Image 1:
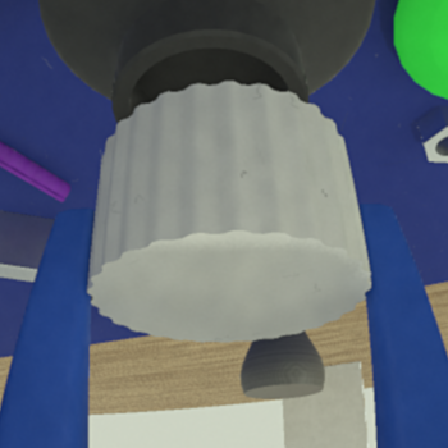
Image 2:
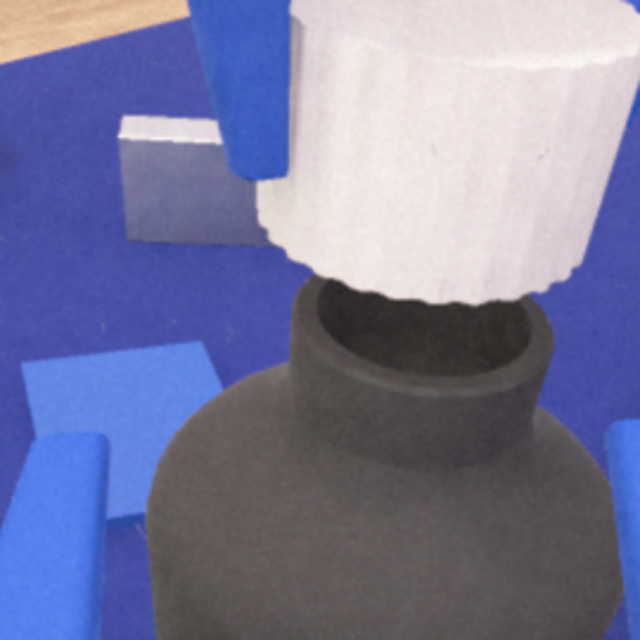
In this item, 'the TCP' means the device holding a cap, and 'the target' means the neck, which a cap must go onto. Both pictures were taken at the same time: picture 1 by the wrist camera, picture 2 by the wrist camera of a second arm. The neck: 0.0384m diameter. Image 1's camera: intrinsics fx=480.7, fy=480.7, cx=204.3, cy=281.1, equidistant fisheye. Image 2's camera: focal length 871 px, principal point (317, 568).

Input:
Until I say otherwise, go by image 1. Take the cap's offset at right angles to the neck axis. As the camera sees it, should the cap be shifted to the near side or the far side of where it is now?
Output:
the near side
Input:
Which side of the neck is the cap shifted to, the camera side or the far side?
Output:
The far side, 2 mm.
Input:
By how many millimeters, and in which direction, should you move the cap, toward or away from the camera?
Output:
2 mm toward the camera
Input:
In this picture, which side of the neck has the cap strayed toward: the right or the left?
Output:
It has strayed toward the right.
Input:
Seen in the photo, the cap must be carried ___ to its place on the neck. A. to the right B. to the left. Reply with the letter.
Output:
B
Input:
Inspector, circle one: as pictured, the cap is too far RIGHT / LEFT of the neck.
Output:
Right
